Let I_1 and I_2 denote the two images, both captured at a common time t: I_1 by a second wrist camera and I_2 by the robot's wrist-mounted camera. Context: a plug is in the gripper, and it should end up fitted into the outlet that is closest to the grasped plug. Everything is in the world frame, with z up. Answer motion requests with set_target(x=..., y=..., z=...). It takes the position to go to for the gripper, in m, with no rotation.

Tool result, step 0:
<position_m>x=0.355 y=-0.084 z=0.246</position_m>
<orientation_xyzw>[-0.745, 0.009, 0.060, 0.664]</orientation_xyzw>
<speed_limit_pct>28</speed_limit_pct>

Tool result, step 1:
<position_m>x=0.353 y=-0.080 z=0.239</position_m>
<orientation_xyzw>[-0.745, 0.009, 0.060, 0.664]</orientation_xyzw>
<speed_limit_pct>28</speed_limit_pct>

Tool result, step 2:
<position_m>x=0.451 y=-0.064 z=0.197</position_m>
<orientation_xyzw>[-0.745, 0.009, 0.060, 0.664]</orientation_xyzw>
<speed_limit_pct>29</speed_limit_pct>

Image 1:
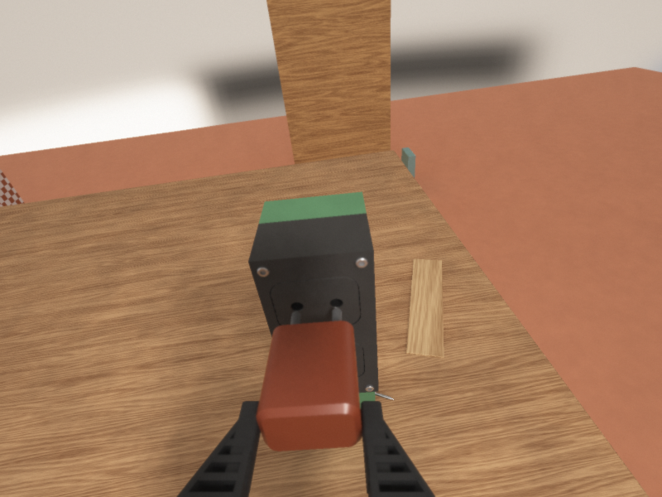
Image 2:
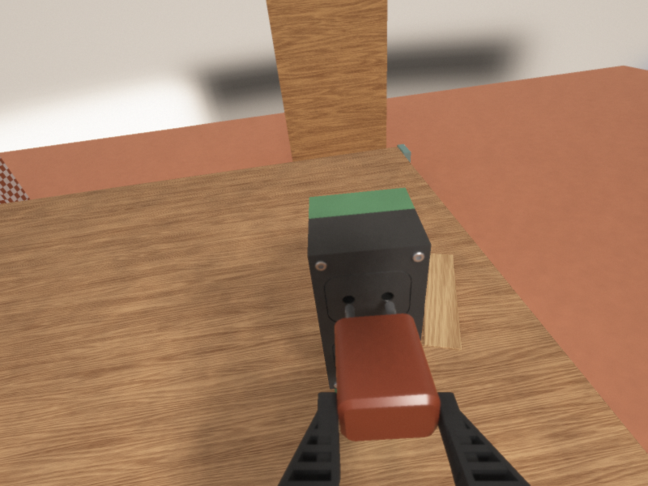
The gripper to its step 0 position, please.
set_target(x=0.355, y=-0.084, z=0.246)
